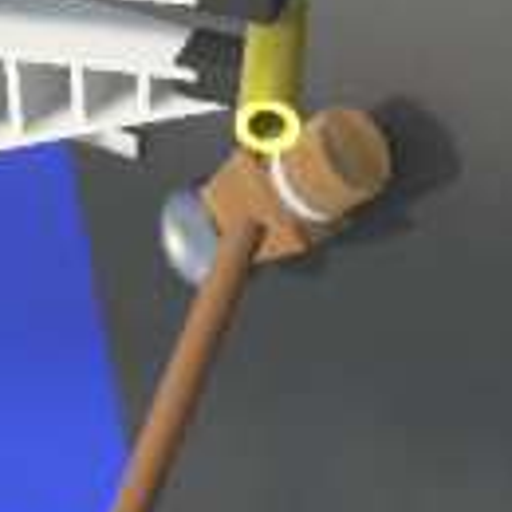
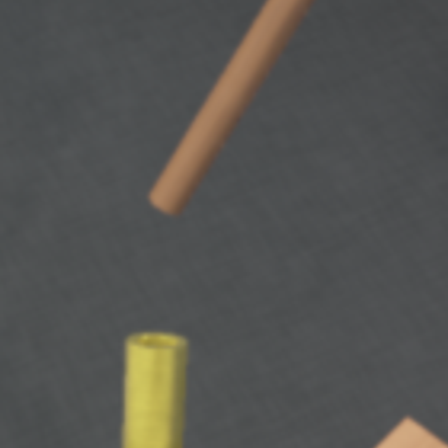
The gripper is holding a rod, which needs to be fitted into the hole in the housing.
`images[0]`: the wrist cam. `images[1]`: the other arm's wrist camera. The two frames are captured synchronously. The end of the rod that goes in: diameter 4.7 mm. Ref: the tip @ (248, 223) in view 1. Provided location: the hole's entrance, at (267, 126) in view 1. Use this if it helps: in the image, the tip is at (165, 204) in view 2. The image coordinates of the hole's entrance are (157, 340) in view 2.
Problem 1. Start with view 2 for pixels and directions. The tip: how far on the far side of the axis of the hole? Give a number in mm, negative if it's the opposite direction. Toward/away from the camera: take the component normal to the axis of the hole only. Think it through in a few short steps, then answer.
View 2: tip at (165, 204), hole at (157, 340)
View 1: tip at (248, 223), hole at (267, 126)
Let g be the gap along the axis, d the offset away from view 2's camera, and s the offset to the right in view 2
s ≈ 0.4 mm
In view 2 it looks 17.5 mm out along the axis: 0.97 g + 0.26 d = 17.5
In view 1 it looks -1.0 mm across the axis (right is positive): 1.0 d - 0.01 s = -1.0
Solving: g = 18.3 mm, d = -1.0 mm
Answer: -1.0
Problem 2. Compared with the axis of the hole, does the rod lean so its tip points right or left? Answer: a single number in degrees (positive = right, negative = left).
-27
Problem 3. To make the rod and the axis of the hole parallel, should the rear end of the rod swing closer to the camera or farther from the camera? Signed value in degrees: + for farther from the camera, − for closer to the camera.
+16
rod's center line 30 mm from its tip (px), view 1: (155, 453)
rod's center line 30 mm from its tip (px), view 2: (286, 8)
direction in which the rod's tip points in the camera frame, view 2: [-0.45, 0.69, 0.57]
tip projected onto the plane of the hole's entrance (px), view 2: (160, 342)
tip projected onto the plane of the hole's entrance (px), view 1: (259, 128)
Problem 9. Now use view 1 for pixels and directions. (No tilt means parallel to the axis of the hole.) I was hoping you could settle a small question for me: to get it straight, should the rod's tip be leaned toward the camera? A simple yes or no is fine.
No
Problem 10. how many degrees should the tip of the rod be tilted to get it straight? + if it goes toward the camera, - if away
-28°
